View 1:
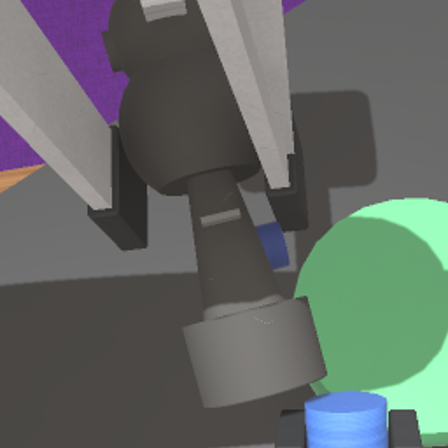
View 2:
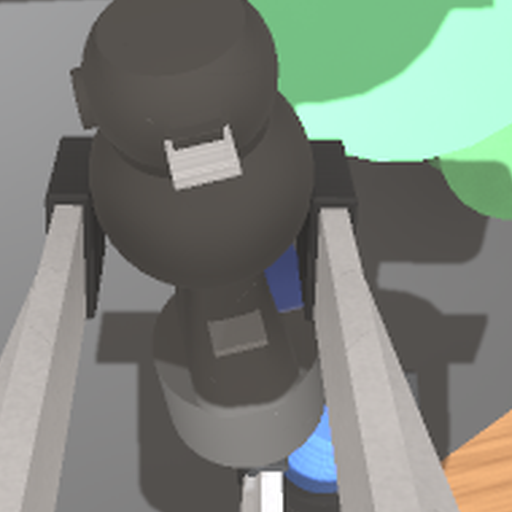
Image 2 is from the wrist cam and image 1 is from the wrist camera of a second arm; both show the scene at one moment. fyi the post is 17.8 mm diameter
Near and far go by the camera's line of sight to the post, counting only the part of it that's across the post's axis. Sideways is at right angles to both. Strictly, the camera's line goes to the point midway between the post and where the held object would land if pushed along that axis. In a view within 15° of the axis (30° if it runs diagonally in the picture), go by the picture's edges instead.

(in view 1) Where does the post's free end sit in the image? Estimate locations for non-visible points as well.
(345, 401)

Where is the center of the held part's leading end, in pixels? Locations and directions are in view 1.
(266, 390)

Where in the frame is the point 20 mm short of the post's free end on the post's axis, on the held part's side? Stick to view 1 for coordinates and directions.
(342, 309)

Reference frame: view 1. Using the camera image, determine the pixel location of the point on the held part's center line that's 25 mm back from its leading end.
(235, 276)

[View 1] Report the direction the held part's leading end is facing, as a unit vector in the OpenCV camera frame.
[0.25, 0.97, 0.06]

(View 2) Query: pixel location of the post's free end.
(340, 394)

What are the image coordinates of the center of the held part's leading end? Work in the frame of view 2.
(247, 393)

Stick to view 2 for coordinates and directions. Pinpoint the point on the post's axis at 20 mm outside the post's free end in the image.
(362, 341)

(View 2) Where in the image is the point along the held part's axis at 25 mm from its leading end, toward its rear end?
(229, 308)

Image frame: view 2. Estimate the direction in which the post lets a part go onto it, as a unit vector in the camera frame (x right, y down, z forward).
[-0.08, 0.66, 0.75]

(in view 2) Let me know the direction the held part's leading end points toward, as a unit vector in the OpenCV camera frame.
[0.14, 0.73, 0.66]

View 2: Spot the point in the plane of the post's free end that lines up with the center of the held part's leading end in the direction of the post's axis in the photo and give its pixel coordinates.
(245, 401)

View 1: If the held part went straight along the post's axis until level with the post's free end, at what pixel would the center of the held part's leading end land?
(267, 406)

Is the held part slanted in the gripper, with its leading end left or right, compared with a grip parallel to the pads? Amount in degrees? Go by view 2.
8.3° right

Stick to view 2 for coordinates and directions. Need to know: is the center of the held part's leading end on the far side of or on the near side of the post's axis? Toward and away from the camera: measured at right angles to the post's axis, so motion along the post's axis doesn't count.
near side

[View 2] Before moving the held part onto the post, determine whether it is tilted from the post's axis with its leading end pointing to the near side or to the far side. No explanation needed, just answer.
near side

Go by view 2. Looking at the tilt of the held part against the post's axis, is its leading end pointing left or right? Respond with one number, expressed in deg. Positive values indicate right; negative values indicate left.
14.2

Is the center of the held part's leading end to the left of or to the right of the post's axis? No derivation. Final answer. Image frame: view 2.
left

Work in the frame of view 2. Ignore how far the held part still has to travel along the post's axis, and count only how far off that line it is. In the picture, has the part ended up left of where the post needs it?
Yes

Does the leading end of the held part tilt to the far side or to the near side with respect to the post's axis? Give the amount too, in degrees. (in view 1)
7.9° to the near side

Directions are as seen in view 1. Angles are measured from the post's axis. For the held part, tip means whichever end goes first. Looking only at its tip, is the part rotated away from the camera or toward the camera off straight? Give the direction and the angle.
Toward the camera, 7.9°
